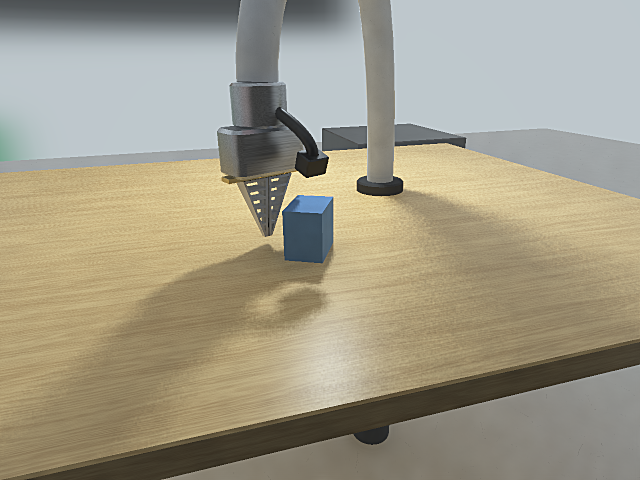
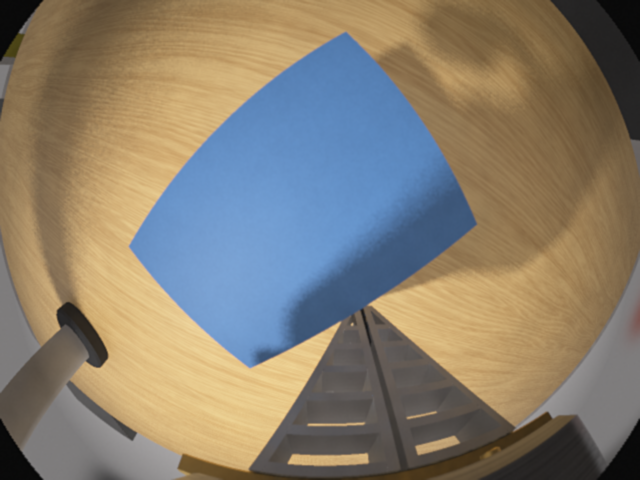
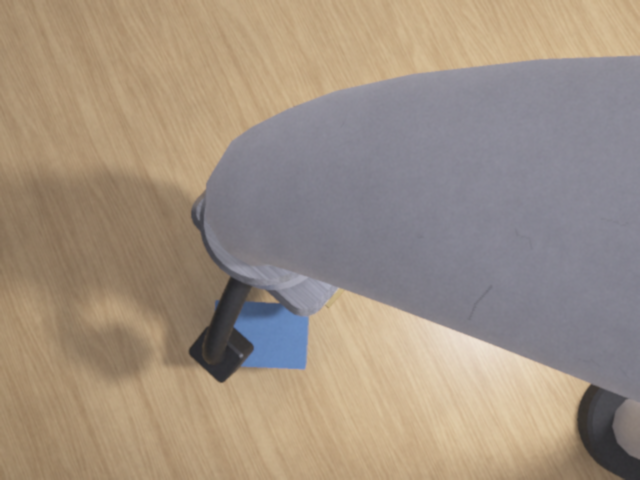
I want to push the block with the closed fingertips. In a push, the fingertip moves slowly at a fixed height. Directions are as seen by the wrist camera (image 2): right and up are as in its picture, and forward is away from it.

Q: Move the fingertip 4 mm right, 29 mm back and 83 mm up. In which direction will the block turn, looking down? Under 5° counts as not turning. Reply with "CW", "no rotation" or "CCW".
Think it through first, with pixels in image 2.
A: The push goes from [360, 311] to [379, 127].
In image 2, it goes mostly up.
The center of mass is at [297, 205]. Projected to the push's height, it's at [302, 196].
The push's line passes right of the center of mass.
Pushing up, right of the center of mass, turns it counterclockwise.
Answer: CCW
